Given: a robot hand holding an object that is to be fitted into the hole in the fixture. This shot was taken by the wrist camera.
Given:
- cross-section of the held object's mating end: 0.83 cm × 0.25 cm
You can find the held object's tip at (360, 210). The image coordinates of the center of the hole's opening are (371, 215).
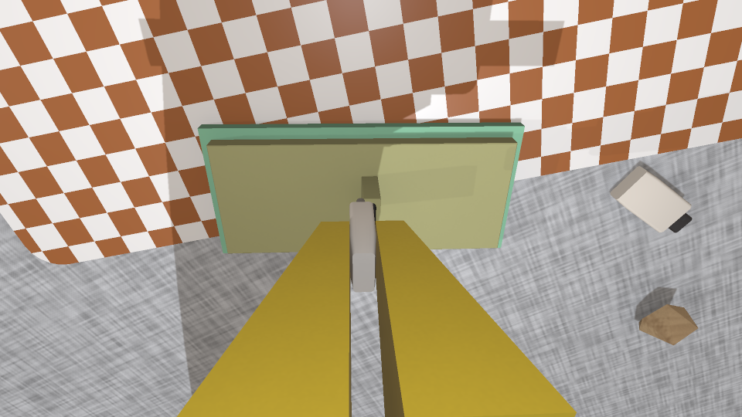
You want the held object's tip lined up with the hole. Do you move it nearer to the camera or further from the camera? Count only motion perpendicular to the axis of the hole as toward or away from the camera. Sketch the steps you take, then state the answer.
Tip at (360, 210), hole at (371, 215)
Gap along the axis ≈ 7.8 mm
Pushed straight in, it lands at (360, 197)
Its miss has a component of 18.3 px nearer to the camera
Scale that way ≈ 2.83 px/mm
Offset = 18.3 / 2.83 = 6.5 mm
Answer: further
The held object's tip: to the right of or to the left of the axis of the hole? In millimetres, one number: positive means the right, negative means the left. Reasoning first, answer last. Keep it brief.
Tip at (360, 210), hole at (371, 215)
Gap along the axis ≈ 7.8 mm
Pushed straight in, it lands at (360, 197)
Its miss has a component of 10.4 px to the left
Scale that way ≈ 3.25 px/mm
Offset = 10.4 / 3.25 = 3.2 mm
Answer: -3.2
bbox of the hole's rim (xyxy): [367, 203, 376, 226]
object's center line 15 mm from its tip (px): (362, 239)
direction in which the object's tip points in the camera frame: [-0.05, -0.49, 0.87]
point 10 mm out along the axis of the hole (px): (373, 232)
